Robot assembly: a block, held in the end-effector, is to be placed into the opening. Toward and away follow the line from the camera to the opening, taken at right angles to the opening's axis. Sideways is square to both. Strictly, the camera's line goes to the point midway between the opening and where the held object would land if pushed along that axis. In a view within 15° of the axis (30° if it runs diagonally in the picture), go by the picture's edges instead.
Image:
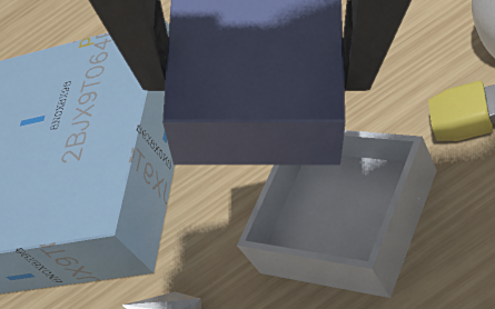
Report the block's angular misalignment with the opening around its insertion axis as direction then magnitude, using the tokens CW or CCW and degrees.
CCW 21
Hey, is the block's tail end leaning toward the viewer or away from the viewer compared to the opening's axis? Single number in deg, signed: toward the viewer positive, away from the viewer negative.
+19
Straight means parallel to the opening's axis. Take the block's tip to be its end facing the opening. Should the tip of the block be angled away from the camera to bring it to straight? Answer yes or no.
no
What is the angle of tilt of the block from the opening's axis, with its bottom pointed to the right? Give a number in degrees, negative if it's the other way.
-16
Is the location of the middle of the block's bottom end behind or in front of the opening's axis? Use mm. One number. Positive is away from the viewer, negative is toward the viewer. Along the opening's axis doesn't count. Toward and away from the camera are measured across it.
-2.4
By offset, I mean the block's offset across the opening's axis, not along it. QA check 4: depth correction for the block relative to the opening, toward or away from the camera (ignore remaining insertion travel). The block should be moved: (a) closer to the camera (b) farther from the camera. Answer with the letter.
b
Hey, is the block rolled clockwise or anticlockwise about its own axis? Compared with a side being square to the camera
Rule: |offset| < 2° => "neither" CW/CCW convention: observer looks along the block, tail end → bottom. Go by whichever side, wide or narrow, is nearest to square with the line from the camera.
Clockwise
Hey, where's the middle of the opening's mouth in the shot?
(328, 191)
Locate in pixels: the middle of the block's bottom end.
(258, 95)
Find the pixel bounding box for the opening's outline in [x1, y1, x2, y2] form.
[245, 131, 413, 261]
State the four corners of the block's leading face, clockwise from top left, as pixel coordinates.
(183, 31), (334, 31), (338, 164), (175, 164)
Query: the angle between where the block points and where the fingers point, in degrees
0°
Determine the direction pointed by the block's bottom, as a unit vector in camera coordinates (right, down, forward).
[0.00, 0.40, 0.92]
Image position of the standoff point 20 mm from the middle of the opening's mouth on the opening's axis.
(303, 151)
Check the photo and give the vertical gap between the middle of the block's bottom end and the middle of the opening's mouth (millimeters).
48.6 mm
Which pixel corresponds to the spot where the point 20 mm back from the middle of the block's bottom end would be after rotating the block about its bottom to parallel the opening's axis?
(223, 40)
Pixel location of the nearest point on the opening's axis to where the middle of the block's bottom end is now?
(262, 84)
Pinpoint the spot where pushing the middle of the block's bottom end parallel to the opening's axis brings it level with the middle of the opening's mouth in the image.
(325, 201)
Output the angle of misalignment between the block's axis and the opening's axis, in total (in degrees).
24°
